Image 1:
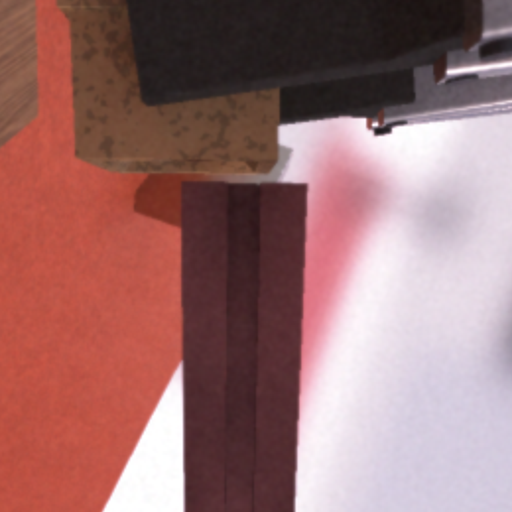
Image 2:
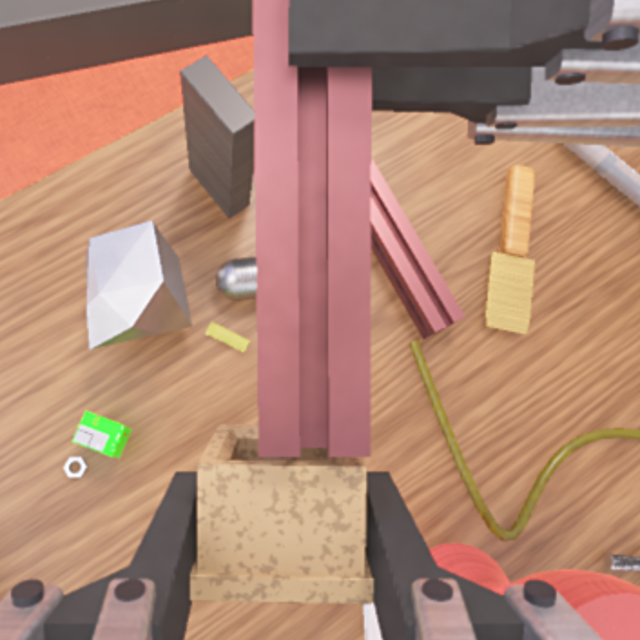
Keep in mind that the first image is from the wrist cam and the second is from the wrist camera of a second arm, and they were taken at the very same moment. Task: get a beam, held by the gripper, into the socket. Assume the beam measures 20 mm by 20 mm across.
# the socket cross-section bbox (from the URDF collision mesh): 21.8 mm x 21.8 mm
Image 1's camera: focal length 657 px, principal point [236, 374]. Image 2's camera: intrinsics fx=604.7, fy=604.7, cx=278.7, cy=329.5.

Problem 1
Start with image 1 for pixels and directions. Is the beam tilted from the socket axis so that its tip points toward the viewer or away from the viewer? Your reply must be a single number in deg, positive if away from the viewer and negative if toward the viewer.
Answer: -1

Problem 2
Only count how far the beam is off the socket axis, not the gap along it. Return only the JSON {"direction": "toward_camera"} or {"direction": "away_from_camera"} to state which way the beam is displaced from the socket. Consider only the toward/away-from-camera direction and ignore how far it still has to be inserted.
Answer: {"direction": "toward_camera"}
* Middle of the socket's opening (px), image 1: [184, 167]
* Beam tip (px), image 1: [243, 184]
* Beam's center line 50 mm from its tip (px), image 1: [239, 457]
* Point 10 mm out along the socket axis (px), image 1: [185, 224]
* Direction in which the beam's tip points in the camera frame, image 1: [0.01, -0.97, -0.24]
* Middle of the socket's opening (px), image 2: [283, 442]
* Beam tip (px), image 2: [312, 442]
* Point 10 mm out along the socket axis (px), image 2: [283, 396]
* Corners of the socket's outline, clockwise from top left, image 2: [237, 429], [331, 430], [337, 458], [226, 457]
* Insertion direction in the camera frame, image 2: [0.00, 1.00, 0.08]
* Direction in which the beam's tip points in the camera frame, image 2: [0.01, 1.00, 0.08]
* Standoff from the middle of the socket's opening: 3.2 mm
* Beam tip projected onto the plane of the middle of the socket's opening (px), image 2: [312, 457]
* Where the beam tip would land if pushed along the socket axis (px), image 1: [244, 165]

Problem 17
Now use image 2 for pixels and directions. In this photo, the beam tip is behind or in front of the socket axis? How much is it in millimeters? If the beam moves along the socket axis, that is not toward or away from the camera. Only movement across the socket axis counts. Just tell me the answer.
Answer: In front, 10.6 mm

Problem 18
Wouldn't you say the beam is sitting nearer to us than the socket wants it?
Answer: Yes
